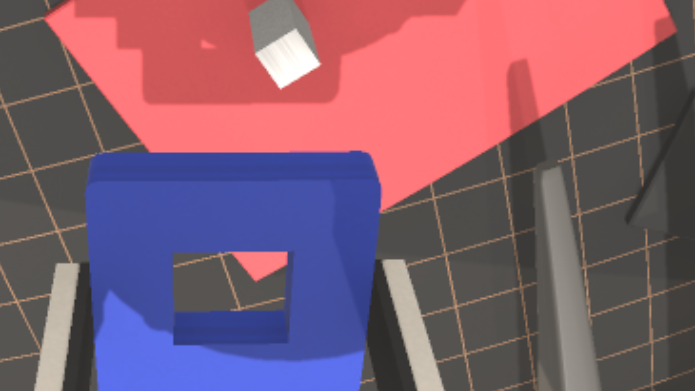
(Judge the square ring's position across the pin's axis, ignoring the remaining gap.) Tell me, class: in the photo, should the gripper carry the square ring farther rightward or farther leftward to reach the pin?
It should carry it farther rightward.
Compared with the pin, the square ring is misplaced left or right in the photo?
Left
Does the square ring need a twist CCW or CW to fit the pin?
It needs a 34° twist CCW.
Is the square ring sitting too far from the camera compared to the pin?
Yes
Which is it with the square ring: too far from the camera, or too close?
Too far from the camera, 7.9 mm.
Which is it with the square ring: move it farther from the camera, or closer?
Move it closer to the camera, 7.9 mm.
